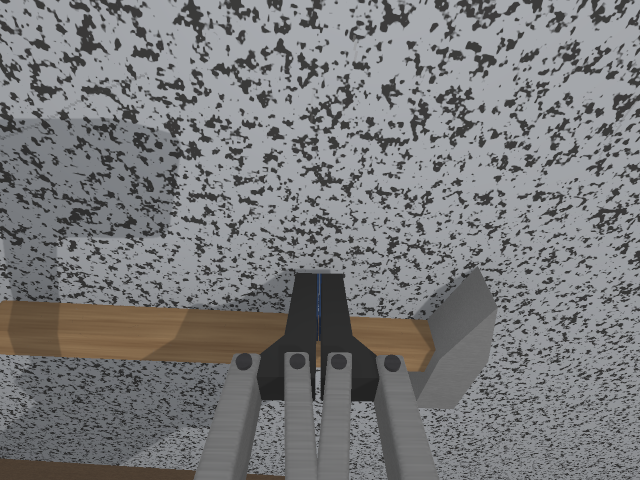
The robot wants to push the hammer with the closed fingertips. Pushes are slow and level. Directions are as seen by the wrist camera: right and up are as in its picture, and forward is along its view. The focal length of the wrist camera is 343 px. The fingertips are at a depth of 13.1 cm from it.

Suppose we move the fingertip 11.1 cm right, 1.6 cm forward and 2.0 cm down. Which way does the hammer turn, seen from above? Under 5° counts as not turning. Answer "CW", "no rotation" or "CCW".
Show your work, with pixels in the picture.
The push goes from (319, 286) to (578, 328).
In the picture, it goes mostly right.
The center of mass is at (416, 352). Projected to the push's height, it's at (415, 346).
The push's line passes above the center of mass.
Pushing right, above the center of mass, turns it clockwise.
Answer: CW

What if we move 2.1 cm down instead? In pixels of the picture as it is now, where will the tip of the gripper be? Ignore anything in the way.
(319, 342)

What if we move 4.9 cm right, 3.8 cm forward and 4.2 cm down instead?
(418, 360)

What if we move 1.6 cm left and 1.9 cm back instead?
(270, 294)
